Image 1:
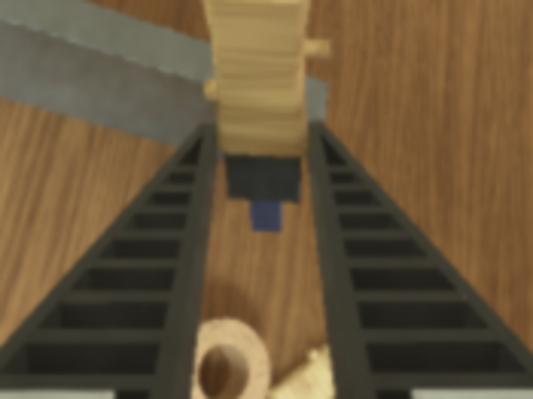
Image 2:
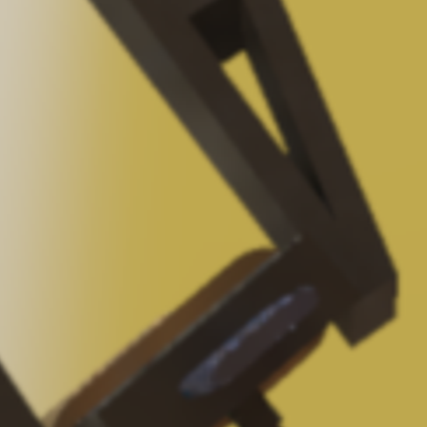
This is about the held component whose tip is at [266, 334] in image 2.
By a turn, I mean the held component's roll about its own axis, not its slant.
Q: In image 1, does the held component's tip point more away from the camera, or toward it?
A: Away
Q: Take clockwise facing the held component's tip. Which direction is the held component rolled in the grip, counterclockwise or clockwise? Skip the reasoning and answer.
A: Counterclockwise
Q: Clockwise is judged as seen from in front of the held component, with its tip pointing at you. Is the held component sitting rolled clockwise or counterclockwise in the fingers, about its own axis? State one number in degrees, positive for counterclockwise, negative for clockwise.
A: 7
